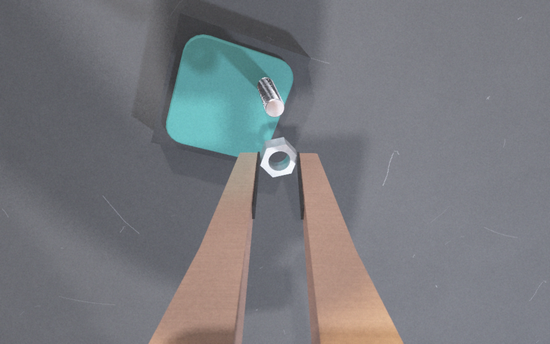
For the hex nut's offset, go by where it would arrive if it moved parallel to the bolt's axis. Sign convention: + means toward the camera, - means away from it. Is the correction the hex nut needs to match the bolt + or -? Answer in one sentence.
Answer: The correction is +.

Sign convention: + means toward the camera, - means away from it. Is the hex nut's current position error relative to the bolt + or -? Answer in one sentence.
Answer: The error is -.

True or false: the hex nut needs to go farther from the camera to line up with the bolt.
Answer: False

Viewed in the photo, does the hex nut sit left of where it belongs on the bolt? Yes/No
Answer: Yes

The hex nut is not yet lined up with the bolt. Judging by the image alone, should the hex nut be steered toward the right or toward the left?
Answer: Toward the right
